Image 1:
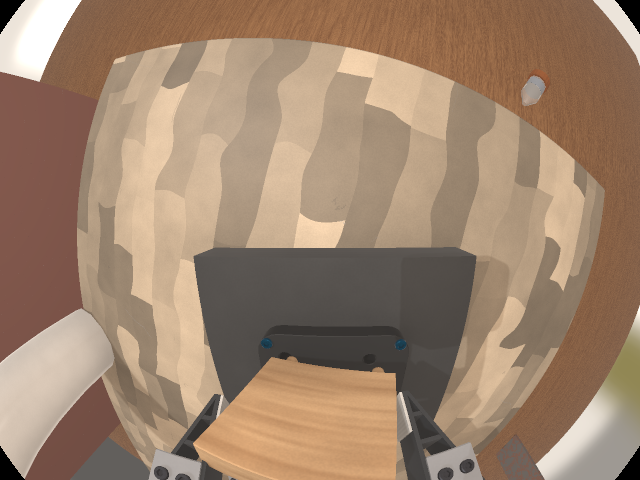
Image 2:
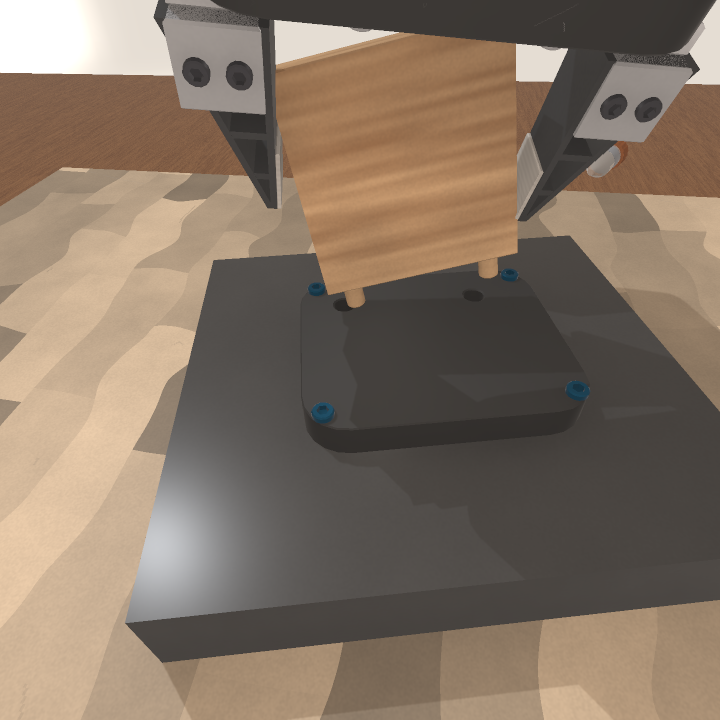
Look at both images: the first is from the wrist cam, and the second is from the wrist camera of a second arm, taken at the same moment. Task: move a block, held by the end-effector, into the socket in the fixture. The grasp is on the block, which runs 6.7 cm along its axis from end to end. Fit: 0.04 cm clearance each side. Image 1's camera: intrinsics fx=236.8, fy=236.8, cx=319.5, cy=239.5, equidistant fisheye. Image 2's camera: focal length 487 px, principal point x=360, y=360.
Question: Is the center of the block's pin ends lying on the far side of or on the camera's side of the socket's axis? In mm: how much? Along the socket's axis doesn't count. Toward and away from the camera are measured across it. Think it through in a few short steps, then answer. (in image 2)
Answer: Image 2: leading end at x=421, y=289, socket at x=409, y=299
Image 1: leading end at x=334, y=367, socket at x=327, y=359
Let g be the gap along the axis, d the offset away from image 2's camera, and s the offset to the right in image 2
s ≈ 3.7 mm
In image 2 it looks 3.3 mm out along the axis: 0.82 g + 0.58 d - 0.01 s = 3.3
In image 1 it looks 3.4 mm out along the axis: 0.62 g - 0.78 d + 0.13 s = 3.4
Solving: g = 4.3 mm, d = -0.3 mm
Final answer: camera's side, 0.3 mm

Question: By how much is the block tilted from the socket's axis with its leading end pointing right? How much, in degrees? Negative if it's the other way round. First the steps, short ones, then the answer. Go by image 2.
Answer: Leading end at x=421, y=289
50 mm back along its center line: x=396, y=119
If it were straight, that would be at x=434, y=117
The difference has a component of 38.7 px left
At about 4.08 px/mm, that's 38.7 / 4.08 = 9.5 mm
Its tail end leans asin(9.5 / 50) = 11° that way, so its leading end points right
Final answer: 11

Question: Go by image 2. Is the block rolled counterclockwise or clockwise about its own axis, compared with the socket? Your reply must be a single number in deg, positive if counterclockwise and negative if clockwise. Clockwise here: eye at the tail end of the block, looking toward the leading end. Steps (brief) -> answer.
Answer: Across its leading end, its midline runs from x=348, y=305 to x=497, y=272
Matched to the socket, that would run from x=348, y=306 to x=496, y=272
So it's rolled about 1° clockwise
Final answer: -1

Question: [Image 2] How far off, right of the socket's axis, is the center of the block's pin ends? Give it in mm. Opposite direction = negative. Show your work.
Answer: Leading end at x=421, y=289, socket at x=409, y=299
Gap along the axis ≈ 4.3 mm
Pushed straight in, it lands at x=421, y=300
Its miss has a component of 11.6 px right
Scale that way ≈ 3.15 px/mm
Offset = 11.6 / 3.15 = 3.7 mm
Final answer: 3.7

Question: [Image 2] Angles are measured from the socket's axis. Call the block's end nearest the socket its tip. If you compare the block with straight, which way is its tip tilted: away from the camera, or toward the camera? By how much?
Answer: Toward the camera, 2 degrees
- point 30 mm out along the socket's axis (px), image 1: x=323, y=404
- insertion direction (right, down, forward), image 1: [0.07, -0.15, 0.99]
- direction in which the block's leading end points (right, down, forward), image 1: [0.25, -0.08, 0.97]
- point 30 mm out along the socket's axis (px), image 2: x=414, y=211
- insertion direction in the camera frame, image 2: [0.02, 0.74, 0.68]
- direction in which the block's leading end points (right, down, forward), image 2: [0.21, 0.76, 0.62]
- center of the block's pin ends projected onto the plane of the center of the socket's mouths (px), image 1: x=334, y=361

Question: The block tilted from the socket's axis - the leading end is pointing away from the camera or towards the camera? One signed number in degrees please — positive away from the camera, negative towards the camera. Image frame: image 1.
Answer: 4

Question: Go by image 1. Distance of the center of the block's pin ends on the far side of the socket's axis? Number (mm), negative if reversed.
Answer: 1.0

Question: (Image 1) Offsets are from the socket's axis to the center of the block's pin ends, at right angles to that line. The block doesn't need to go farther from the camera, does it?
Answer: No, it doesn't.

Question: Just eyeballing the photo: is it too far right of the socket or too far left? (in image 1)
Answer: It's too far right.
